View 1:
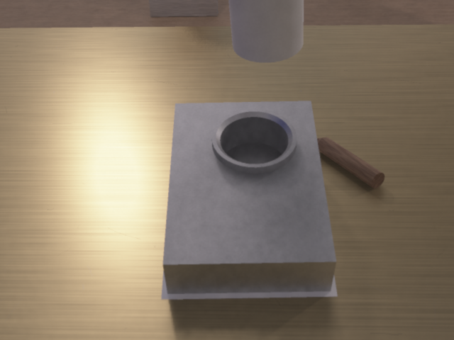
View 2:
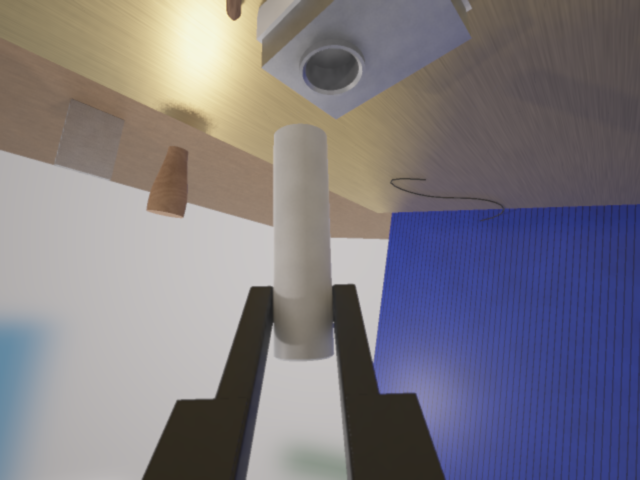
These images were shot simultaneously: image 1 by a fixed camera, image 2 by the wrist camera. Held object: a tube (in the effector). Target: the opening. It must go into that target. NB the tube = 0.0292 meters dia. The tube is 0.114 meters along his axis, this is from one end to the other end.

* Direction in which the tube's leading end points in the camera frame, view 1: [0.08, 0.73, 0.68]
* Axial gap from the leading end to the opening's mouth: 34 mm
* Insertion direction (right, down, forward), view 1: [0.02, 0.69, 0.73]
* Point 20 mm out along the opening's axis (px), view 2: [333, 104]
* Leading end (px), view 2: [300, 138]

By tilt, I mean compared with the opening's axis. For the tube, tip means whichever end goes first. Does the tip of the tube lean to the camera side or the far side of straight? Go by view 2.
It leans to the camera side, by 5°.

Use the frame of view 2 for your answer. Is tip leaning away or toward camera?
toward

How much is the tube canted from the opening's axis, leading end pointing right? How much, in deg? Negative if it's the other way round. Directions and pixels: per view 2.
0
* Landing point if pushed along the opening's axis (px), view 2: [300, 86]
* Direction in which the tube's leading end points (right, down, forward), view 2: [-0.03, -0.98, 0.20]
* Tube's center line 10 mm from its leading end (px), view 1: [266, 21]
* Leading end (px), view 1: [267, 43]
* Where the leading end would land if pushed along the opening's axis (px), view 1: [265, 106]

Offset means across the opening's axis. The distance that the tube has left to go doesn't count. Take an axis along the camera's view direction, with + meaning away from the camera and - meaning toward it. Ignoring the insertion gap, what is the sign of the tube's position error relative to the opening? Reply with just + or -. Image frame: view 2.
+

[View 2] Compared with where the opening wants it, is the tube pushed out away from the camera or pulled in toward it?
Pushed out
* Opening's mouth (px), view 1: [254, 136]
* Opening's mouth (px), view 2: [332, 73]
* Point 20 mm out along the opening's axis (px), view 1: [254, 101]
